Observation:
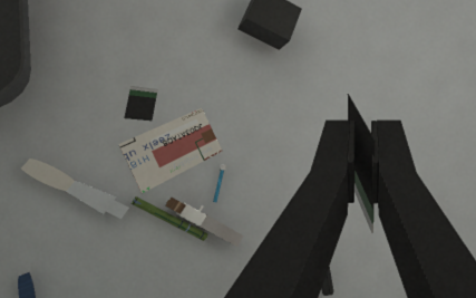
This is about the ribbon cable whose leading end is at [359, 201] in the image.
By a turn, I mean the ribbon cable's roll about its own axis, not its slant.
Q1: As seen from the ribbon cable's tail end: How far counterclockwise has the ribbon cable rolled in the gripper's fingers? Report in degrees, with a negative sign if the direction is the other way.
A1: 19
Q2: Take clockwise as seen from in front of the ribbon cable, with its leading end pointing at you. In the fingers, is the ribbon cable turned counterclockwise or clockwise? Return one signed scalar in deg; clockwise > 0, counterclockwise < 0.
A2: 19
